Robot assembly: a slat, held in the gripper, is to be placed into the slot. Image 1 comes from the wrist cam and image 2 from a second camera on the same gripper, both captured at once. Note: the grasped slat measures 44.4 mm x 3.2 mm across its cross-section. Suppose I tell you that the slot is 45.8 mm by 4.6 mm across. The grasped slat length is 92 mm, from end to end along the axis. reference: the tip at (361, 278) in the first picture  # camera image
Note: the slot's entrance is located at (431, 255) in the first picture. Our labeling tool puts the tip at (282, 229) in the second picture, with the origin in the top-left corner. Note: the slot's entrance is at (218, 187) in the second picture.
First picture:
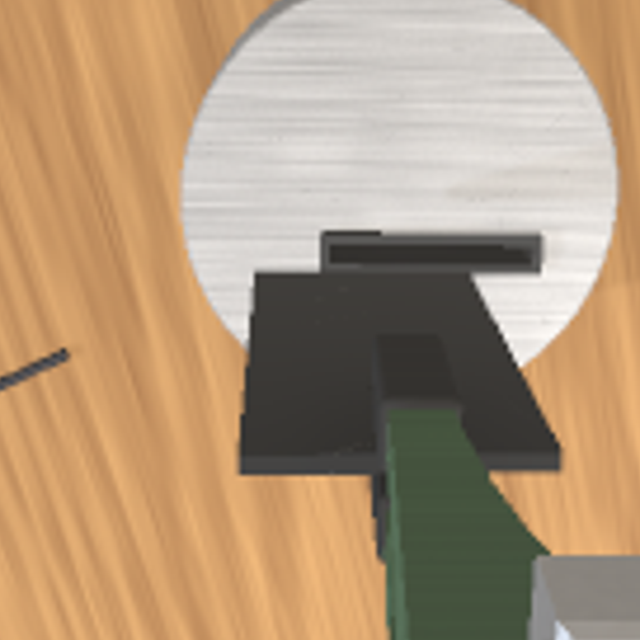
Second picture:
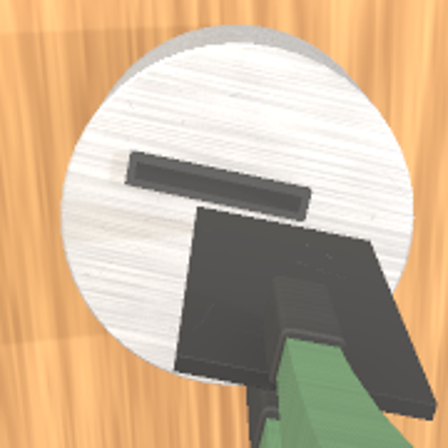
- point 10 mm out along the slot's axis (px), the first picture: (436, 267)
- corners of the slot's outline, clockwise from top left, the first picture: (330, 244), (533, 246), (532, 265), (330, 264)
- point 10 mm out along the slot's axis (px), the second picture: (218, 197)
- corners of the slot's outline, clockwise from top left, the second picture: (137, 162), (302, 196), (298, 213), (134, 178)
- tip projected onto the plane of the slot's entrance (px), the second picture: (278, 204)
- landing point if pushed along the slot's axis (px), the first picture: (357, 249)
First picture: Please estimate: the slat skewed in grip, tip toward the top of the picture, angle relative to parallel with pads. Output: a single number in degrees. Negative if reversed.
-1
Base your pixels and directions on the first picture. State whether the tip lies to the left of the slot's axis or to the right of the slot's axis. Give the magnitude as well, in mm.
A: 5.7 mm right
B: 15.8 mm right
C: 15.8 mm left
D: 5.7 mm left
C
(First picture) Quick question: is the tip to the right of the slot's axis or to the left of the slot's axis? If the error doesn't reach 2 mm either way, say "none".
left
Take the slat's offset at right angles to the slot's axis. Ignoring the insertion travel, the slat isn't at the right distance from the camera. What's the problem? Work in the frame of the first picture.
It's too close to the camera.
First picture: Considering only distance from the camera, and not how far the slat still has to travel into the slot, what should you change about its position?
Move it farther from the camera
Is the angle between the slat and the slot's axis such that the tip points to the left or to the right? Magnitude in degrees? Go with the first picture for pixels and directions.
left, 1°
